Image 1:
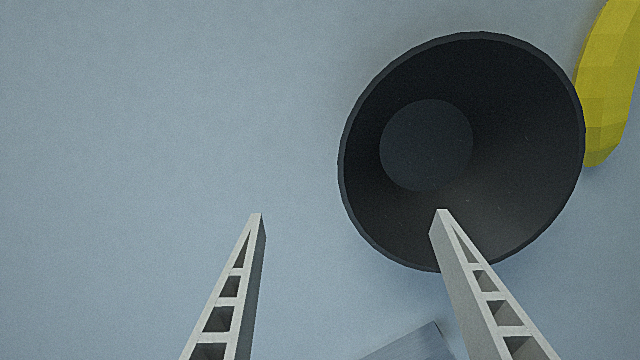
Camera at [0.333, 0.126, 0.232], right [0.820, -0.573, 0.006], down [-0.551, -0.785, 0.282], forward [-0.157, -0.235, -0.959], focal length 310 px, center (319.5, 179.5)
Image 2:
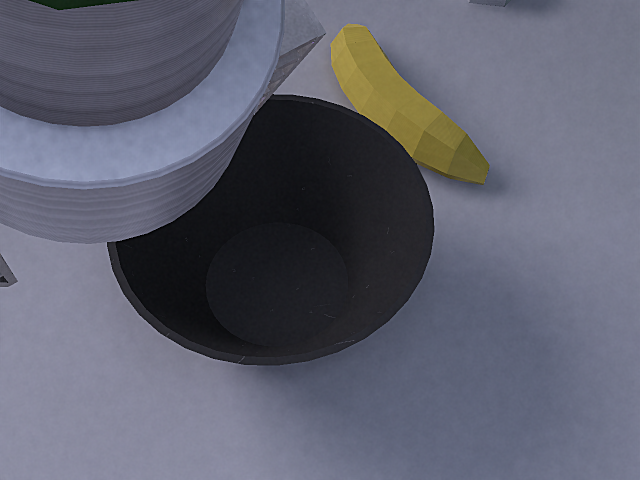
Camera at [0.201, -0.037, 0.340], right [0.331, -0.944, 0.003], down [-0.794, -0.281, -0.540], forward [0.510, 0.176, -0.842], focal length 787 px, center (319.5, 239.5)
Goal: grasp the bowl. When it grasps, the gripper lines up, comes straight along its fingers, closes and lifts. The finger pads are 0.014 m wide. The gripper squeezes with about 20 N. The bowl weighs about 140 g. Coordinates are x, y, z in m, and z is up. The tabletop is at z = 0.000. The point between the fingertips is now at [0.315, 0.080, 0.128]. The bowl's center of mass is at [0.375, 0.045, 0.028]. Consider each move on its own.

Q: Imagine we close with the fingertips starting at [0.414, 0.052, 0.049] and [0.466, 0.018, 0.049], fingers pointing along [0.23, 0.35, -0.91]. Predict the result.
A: It swings in the fingers, since they grip too far from its center of mass.

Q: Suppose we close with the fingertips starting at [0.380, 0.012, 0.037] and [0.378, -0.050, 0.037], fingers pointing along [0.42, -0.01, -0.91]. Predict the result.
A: It swings in the fingers, since they grip too far from its center of mass.

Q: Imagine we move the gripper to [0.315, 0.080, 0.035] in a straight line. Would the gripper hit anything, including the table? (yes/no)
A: no
